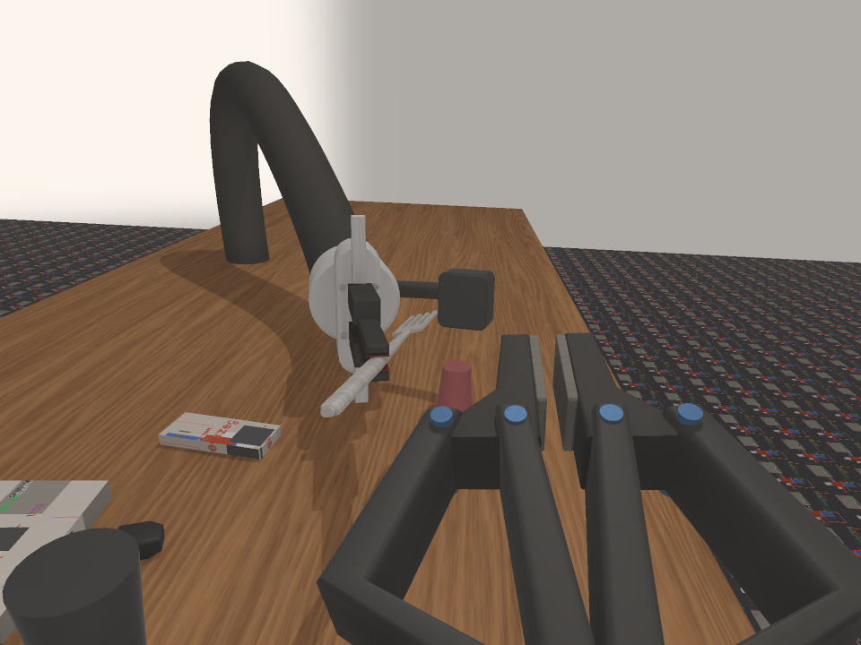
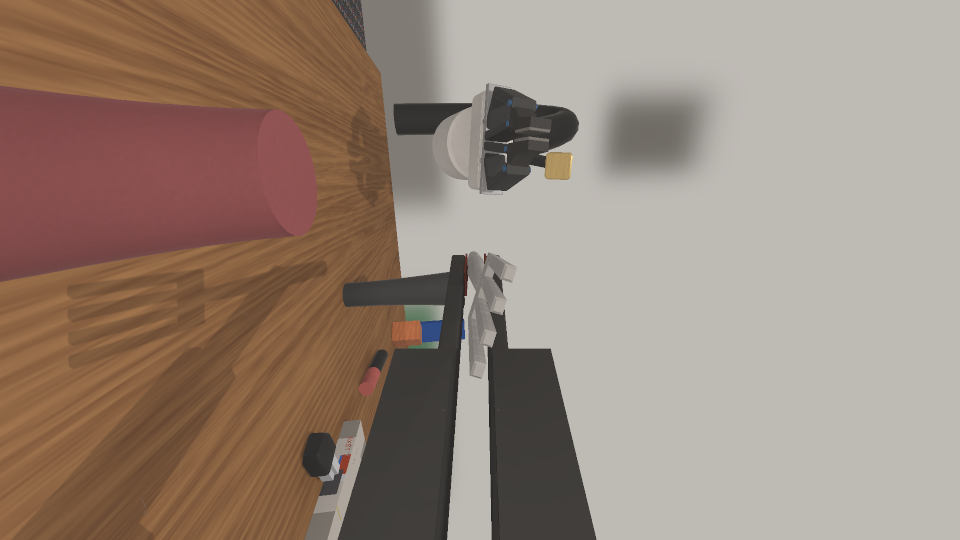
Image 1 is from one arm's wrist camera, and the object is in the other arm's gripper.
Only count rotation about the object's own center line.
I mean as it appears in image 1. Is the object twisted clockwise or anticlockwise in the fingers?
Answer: Anticlockwise
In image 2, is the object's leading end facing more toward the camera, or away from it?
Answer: Away
